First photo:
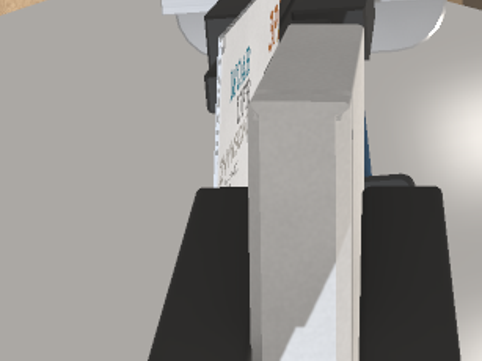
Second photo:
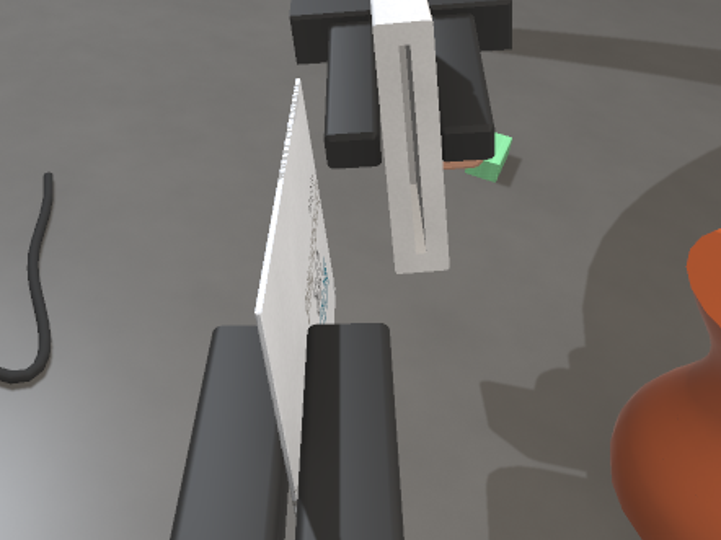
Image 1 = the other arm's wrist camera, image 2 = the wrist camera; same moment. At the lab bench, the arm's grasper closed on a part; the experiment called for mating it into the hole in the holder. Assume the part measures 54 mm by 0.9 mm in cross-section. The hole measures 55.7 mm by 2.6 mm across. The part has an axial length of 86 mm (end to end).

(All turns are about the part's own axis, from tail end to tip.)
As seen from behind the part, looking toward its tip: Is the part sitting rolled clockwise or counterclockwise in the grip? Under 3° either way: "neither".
counterclockwise
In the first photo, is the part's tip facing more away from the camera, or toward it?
toward
